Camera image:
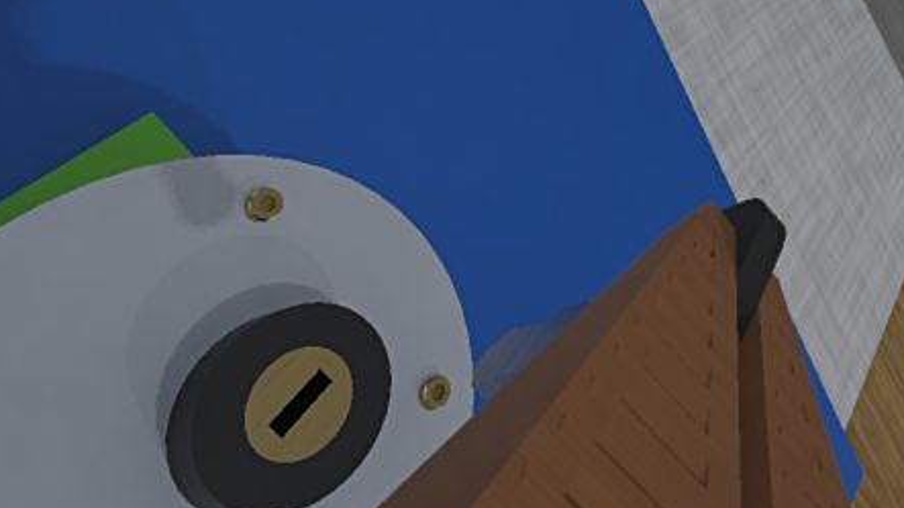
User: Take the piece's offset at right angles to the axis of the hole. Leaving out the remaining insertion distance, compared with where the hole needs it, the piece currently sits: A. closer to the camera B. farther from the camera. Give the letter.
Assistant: B

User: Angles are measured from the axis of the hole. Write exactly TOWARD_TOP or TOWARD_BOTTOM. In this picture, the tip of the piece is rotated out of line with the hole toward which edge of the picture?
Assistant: TOWARD_BOTTOM

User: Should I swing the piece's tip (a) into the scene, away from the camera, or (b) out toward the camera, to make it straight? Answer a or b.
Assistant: b
